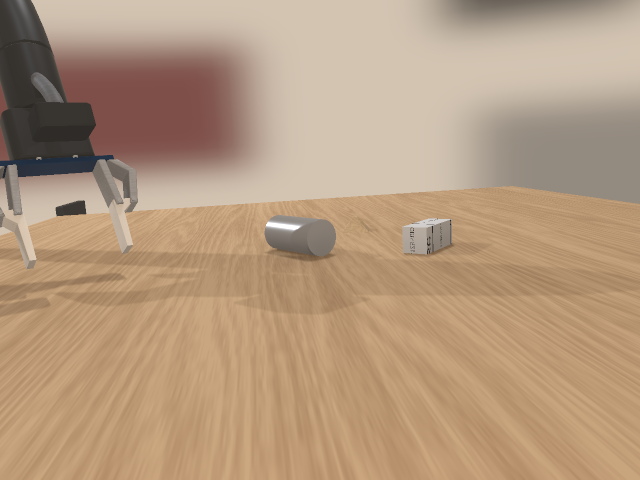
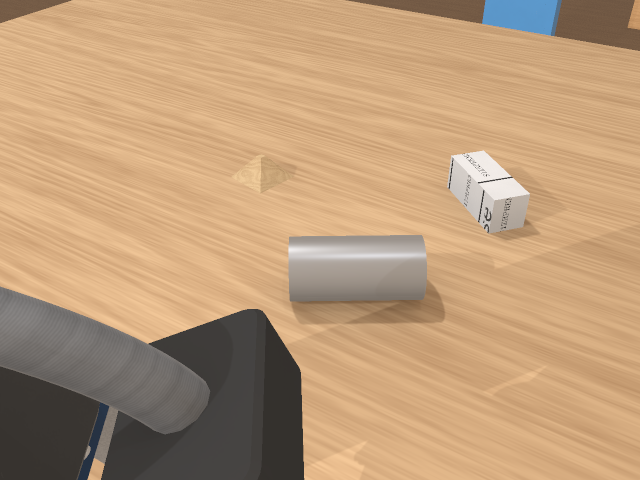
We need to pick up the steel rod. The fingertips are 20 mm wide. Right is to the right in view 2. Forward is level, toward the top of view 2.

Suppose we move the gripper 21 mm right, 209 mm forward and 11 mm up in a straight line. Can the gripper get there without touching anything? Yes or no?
No
